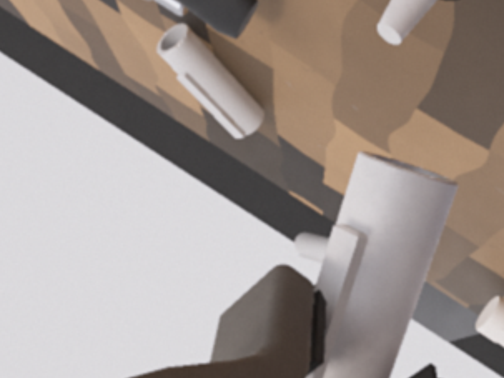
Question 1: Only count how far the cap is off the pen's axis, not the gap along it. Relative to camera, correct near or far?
Near
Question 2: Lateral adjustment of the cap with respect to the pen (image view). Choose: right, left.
Left
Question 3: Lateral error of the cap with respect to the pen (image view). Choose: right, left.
Right
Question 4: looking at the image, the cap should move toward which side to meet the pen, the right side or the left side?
the left side
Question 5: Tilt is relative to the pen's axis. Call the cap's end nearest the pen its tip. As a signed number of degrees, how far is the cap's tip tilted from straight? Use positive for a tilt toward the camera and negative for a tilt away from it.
+22.4°
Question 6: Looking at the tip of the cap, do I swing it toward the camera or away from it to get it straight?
Away
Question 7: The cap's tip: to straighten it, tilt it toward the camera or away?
Away, by 22.4°.
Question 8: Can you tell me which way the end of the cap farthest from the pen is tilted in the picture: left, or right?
Right
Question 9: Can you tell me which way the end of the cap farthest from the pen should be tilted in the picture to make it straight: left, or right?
Left
